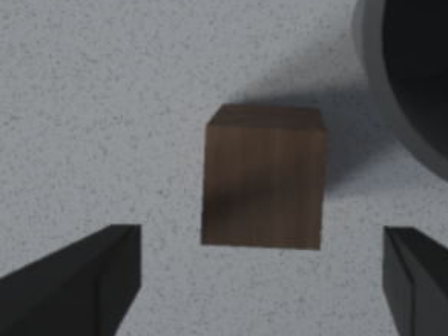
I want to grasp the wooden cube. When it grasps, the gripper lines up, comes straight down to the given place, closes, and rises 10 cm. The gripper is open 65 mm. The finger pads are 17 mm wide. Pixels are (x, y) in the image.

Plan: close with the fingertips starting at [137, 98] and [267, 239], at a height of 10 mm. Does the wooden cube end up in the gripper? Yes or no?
No
